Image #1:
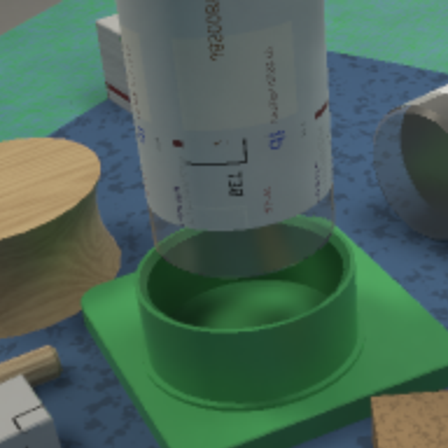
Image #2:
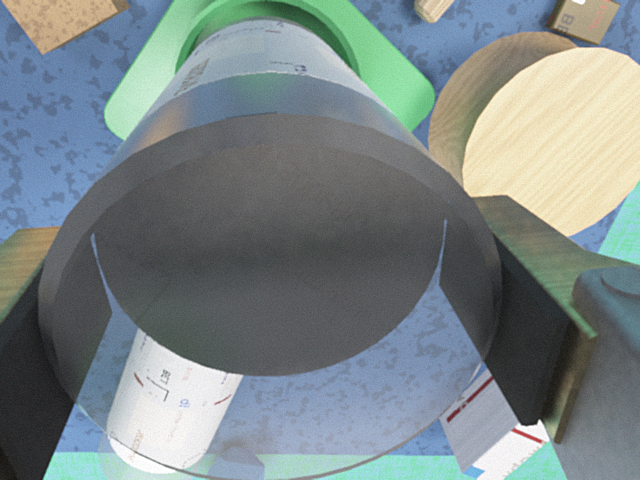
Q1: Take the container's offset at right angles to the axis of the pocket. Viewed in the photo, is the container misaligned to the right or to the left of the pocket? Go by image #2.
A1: Left

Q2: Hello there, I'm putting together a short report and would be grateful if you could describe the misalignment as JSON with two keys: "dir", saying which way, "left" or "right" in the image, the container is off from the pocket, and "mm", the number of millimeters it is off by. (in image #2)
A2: {"dir": "left", "mm": 1}
